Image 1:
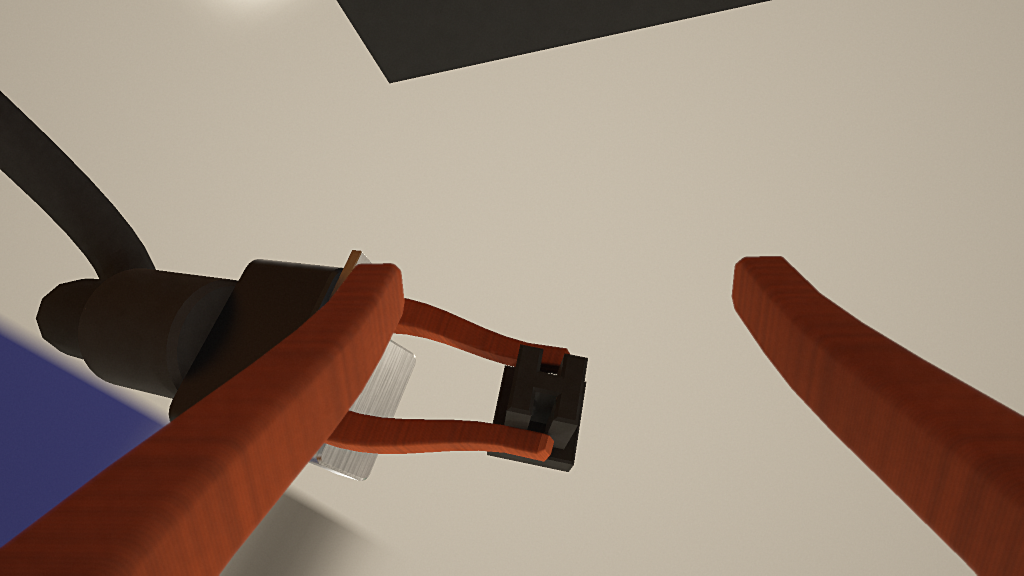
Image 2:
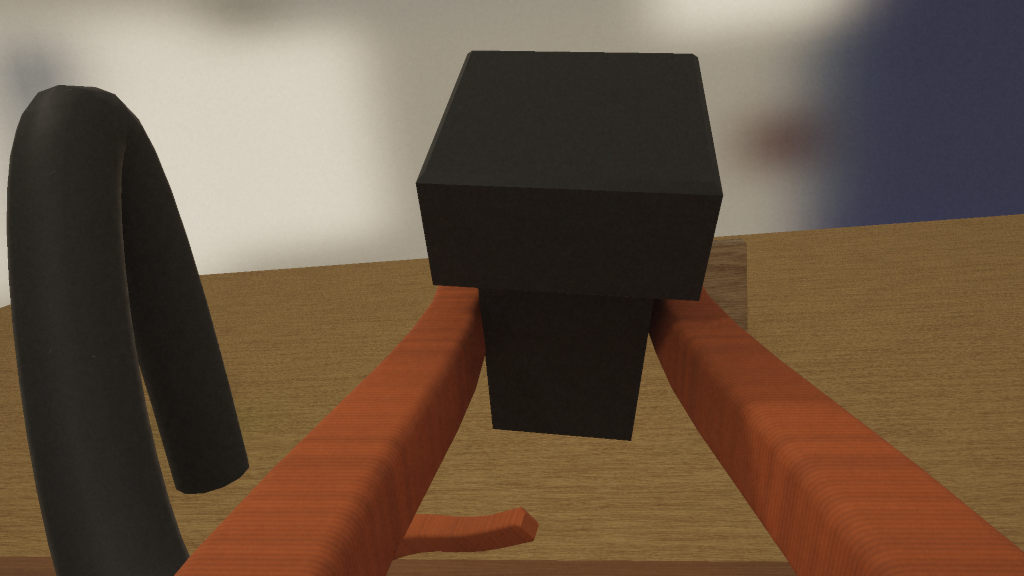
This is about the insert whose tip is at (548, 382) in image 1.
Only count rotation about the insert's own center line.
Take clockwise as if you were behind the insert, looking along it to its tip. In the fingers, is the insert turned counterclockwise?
No
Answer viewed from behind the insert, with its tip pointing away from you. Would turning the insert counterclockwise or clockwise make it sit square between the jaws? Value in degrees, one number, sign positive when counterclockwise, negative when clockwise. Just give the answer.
5.7
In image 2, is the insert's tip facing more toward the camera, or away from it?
Away
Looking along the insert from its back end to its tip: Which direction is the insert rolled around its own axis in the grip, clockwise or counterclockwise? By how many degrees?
Clockwise, 5.7°
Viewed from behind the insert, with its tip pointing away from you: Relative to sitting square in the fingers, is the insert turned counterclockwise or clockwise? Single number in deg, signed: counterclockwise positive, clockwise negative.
-5.7
